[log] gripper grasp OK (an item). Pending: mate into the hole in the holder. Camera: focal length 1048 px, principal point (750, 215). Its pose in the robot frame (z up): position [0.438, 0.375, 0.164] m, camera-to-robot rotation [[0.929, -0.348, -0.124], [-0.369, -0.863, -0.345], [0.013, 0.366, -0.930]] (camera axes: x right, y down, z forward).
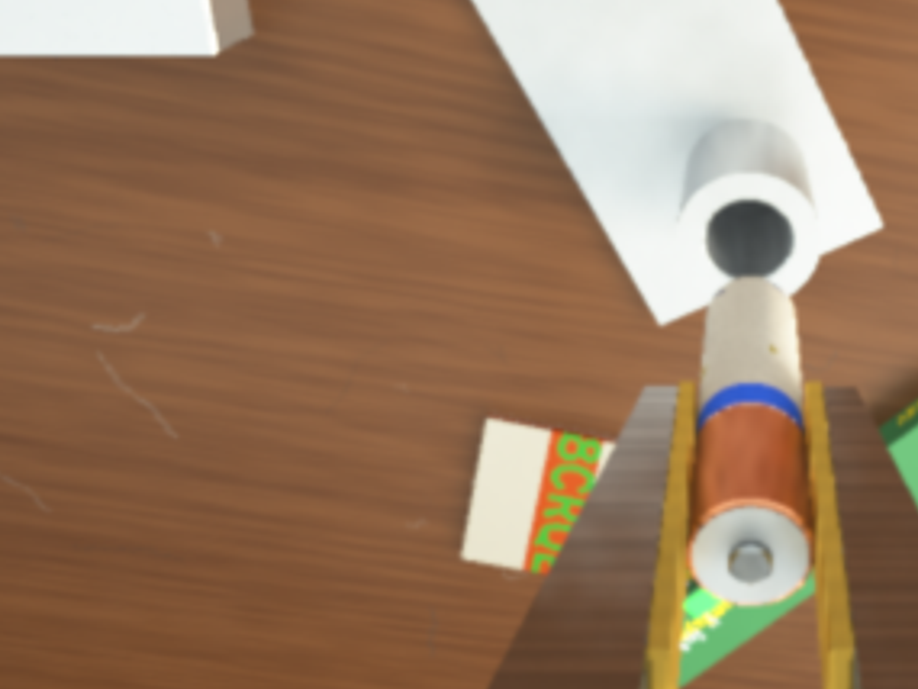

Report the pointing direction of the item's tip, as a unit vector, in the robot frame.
[0.01, -0.02, -1.00]
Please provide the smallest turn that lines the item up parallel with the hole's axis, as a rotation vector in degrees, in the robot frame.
[1, 0, 0]
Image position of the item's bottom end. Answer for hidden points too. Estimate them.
(750, 315)
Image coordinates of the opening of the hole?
(748, 241)
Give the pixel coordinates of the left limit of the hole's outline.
(704, 242)
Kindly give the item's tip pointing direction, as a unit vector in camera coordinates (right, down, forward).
[0.00, -0.35, 0.94]
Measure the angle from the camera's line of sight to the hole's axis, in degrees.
23 deg
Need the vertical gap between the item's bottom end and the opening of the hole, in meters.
0.0223 m
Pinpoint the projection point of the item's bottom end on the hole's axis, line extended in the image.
(750, 314)
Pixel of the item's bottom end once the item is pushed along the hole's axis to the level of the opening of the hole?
(748, 242)
